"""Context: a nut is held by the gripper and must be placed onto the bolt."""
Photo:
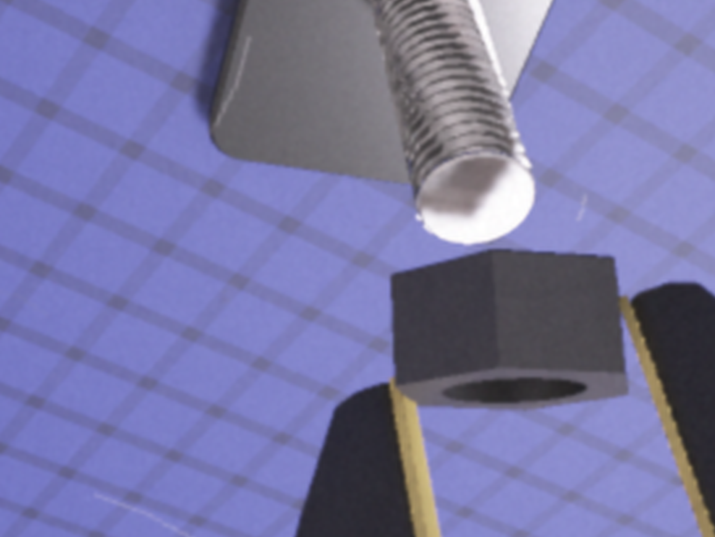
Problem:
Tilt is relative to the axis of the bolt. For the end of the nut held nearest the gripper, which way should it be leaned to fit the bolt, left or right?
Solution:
right
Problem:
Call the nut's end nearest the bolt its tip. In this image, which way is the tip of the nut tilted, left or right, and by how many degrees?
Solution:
Right, 11 degrees
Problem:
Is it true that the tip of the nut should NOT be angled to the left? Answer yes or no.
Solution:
no
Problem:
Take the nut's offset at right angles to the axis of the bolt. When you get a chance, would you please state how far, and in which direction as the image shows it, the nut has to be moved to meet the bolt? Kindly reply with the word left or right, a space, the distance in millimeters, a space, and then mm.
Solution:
left 0.8 mm
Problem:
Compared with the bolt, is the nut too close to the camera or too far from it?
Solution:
Too close
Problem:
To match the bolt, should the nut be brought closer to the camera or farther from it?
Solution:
Farther
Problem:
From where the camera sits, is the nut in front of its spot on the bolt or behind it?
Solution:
in front
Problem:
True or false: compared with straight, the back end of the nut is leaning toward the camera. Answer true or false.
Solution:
false
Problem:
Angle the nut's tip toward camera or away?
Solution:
away
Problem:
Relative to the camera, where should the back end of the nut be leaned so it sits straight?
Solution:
Toward the camera
